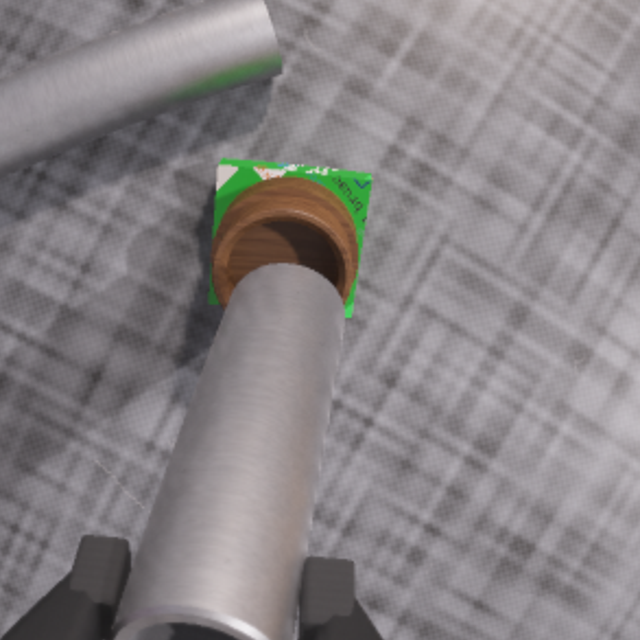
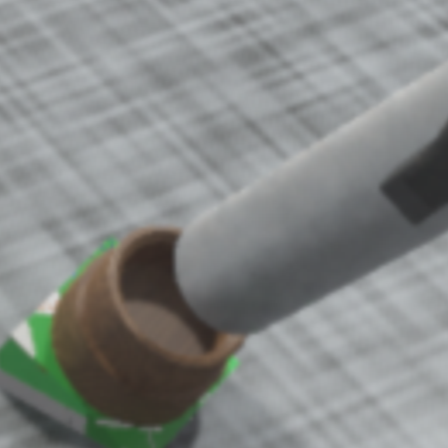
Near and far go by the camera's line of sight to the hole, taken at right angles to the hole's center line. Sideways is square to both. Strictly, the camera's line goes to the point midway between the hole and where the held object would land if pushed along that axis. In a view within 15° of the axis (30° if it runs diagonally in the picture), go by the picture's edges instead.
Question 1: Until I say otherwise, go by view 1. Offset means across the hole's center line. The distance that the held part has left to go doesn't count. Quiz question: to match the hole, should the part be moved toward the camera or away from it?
Toward it

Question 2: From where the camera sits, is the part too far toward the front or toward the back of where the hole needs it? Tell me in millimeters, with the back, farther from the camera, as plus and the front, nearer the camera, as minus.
+4.8 mm

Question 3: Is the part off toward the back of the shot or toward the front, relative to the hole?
Toward the back

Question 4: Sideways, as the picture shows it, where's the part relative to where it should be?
Too far right

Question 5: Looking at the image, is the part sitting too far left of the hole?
No

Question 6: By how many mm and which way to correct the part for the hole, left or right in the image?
2.6 mm left

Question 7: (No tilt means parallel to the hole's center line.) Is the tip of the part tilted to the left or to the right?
The tip is tilted to the right.

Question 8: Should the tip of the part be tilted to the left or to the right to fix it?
The tip should be tilted to the left.

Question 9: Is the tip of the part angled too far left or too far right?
Too far right

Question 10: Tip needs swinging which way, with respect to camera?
Away from the camera.
